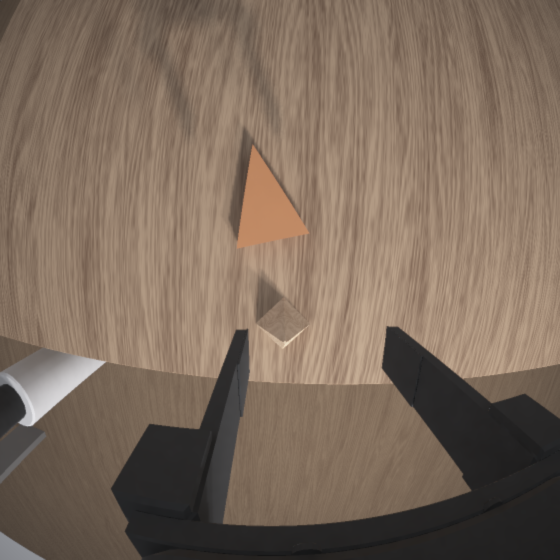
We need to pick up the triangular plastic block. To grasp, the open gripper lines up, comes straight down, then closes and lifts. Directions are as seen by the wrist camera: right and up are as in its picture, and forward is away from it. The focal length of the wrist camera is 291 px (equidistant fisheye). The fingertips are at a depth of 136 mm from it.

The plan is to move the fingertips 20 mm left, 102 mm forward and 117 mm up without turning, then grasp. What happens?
It's held firmly, and lifts cleanly.
